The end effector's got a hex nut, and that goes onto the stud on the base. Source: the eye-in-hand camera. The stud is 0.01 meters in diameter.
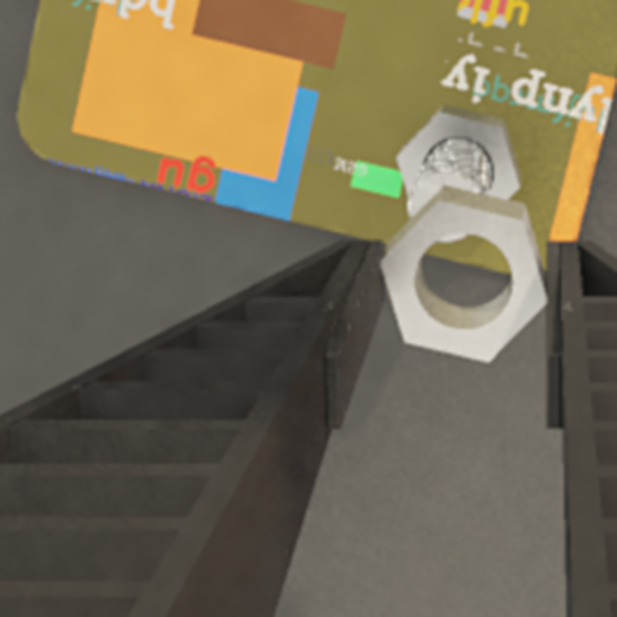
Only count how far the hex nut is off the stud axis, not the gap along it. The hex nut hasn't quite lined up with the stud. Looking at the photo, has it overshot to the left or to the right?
It has overshot to the right.
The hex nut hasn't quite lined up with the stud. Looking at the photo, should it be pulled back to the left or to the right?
It should be pulled back to the left.
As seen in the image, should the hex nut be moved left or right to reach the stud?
Left
